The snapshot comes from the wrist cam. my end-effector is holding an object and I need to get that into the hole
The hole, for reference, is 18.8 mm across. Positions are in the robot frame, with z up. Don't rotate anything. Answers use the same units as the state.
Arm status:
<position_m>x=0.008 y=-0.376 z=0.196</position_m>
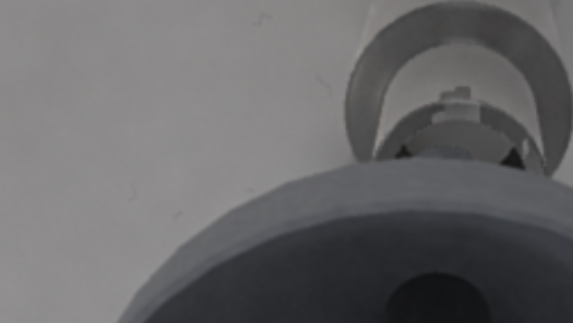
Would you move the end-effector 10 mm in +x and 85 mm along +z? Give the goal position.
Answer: x=0.018 y=-0.376 z=0.281
